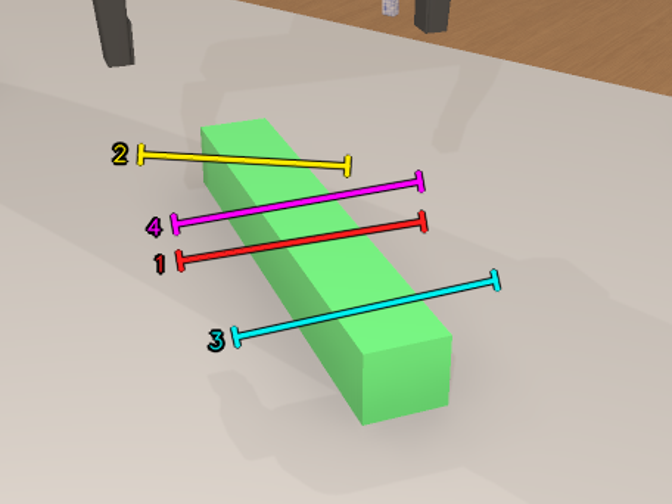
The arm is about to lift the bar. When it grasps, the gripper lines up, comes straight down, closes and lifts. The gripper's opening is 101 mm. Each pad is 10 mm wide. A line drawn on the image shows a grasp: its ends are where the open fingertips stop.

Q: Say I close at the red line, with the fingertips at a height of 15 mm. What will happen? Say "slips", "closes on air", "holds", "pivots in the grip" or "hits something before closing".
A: holds
